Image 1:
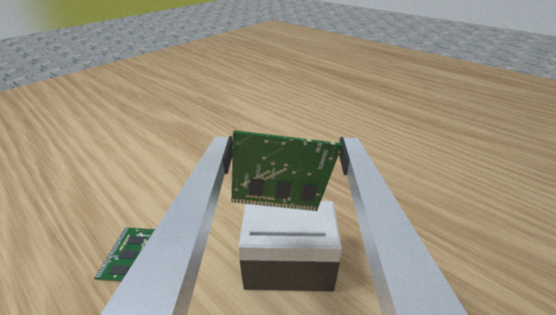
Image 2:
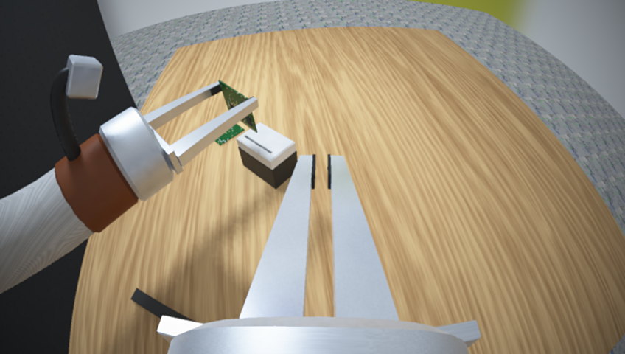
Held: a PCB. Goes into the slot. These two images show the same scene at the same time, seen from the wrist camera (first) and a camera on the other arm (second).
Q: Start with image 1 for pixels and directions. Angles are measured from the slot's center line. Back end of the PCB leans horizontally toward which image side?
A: Right
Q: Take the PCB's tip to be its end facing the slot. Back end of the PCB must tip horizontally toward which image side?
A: Left
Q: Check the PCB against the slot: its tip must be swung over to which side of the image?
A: Right
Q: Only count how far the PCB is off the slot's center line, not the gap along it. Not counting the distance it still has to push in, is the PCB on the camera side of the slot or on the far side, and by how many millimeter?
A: On the camera side, 8 mm.
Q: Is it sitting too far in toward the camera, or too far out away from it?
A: Too far in toward the camera
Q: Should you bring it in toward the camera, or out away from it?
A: Out away from it
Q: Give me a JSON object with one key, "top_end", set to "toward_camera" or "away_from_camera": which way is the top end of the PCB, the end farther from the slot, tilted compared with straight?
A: {"top_end": "toward_camera"}
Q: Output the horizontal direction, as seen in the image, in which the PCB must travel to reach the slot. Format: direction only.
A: right
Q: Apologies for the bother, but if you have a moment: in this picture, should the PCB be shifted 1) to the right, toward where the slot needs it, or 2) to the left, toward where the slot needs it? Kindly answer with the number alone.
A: 1
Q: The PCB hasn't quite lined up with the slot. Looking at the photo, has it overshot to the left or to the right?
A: It has overshot to the left.
